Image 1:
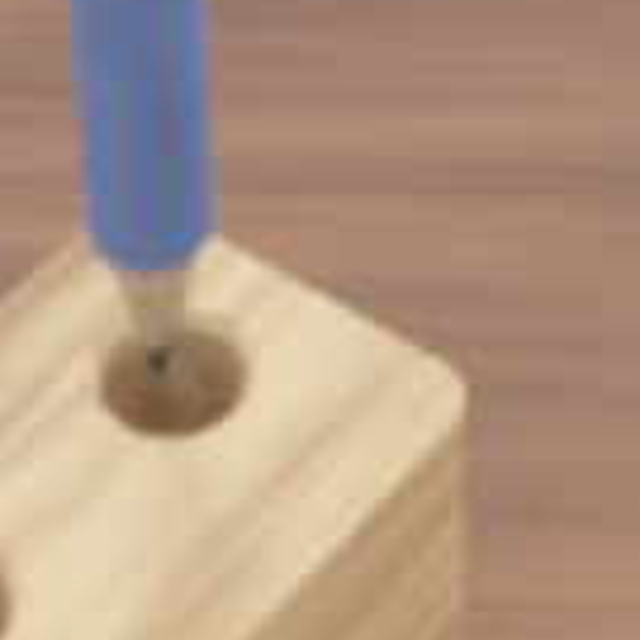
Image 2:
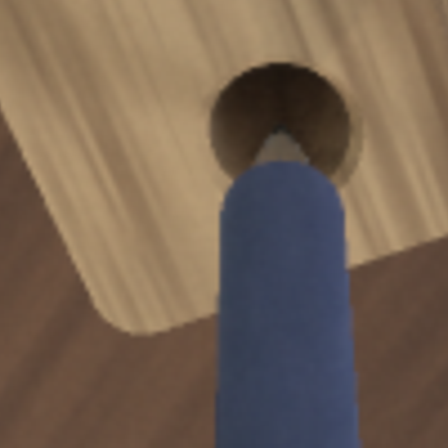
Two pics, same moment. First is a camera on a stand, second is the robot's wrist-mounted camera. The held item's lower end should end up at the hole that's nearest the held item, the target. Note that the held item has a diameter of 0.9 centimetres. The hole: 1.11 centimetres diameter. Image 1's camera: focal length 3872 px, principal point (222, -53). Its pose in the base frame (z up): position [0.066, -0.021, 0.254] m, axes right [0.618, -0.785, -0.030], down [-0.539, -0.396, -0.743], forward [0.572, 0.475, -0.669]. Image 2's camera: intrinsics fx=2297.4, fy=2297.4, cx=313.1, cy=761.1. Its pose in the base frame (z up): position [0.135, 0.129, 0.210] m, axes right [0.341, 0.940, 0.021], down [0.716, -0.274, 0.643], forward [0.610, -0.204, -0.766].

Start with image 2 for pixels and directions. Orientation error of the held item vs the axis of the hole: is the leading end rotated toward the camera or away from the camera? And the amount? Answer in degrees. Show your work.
If it were straight, the held item would be seen about 25° from end-on
It's seen about 25° from end-on
Its tail end leans 25 - 25 = 0°
Answer: 0 deg
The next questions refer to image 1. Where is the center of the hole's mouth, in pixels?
(171, 371)
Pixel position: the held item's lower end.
(158, 370)
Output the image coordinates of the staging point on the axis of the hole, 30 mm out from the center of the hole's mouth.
(154, 75)
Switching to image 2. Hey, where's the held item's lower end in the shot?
(280, 128)
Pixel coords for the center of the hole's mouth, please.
(280, 136)
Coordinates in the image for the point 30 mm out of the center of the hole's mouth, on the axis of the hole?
(284, 329)
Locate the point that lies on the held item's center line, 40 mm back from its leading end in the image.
(286, 399)
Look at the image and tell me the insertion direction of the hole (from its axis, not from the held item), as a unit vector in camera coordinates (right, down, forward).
[-0.02, -0.64, 0.77]
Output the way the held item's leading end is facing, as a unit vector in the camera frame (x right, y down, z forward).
[-0.02, -0.64, 0.77]
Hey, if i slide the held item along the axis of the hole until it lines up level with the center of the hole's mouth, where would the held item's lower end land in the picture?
(280, 124)
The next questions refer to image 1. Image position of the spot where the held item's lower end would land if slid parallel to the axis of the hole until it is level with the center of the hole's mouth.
(159, 377)
